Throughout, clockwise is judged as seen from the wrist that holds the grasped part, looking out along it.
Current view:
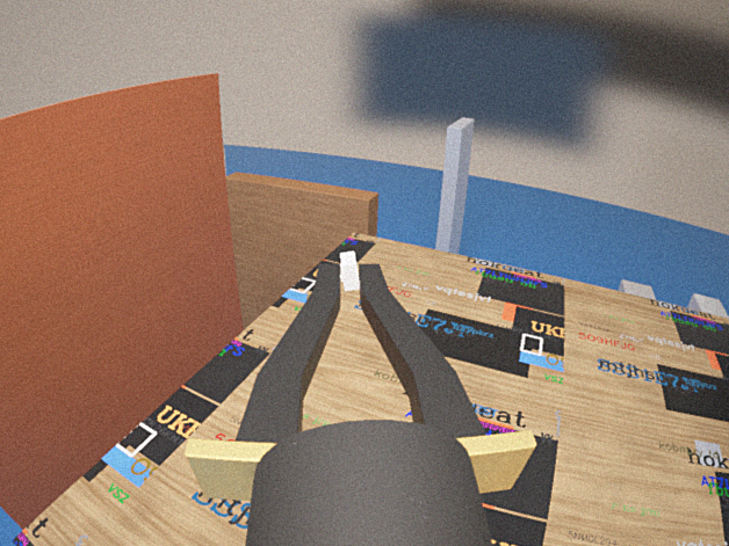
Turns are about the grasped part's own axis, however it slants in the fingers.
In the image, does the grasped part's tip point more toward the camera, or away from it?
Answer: away
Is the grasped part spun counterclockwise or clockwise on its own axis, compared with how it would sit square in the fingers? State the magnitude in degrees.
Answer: counterclockwise, 9°
